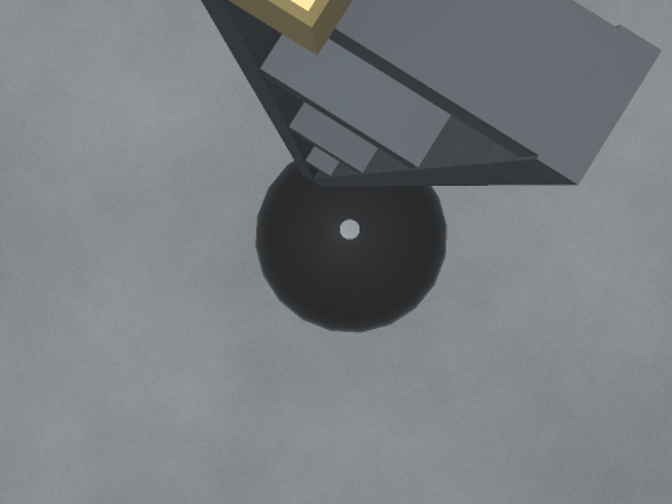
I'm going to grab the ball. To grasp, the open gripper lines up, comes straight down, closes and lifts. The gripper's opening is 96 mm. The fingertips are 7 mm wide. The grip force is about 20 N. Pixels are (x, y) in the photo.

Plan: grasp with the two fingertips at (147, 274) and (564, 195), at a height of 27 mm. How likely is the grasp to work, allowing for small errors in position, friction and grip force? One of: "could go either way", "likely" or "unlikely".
likely
